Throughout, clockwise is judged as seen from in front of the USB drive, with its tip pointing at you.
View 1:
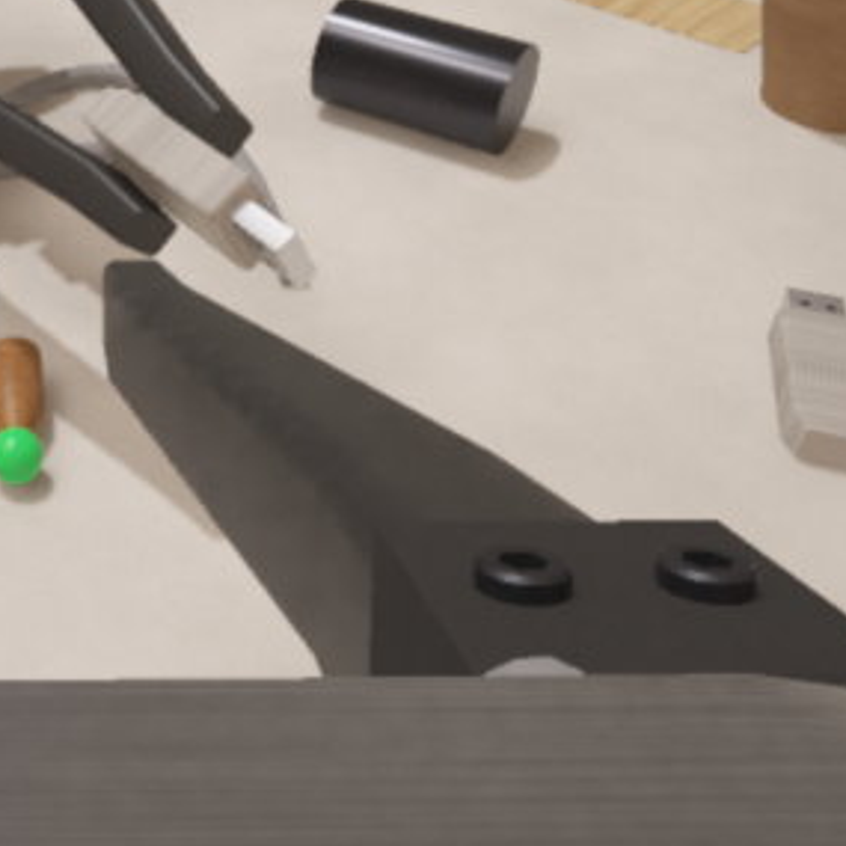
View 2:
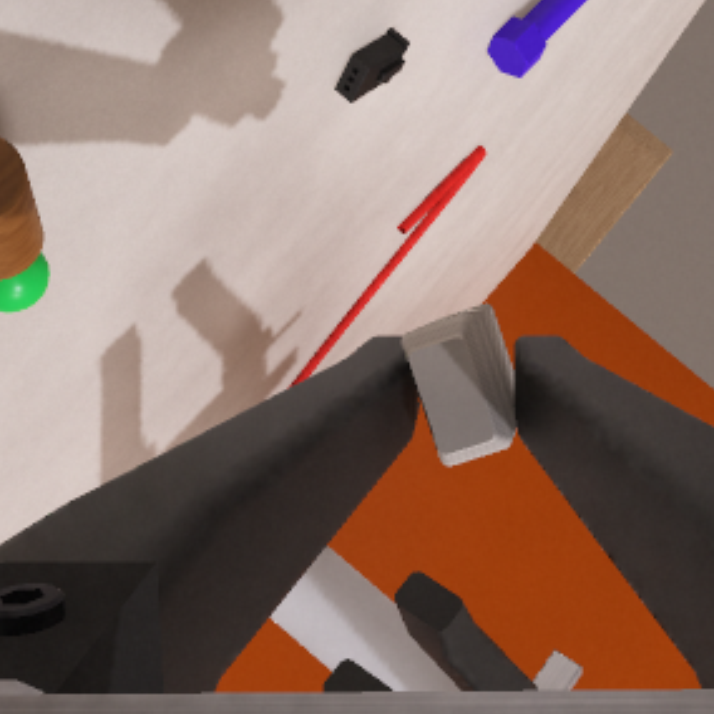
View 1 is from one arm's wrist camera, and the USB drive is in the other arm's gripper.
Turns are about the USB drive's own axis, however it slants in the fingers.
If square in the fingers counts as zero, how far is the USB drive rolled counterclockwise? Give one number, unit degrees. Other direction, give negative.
-18

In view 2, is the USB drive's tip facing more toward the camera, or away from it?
away
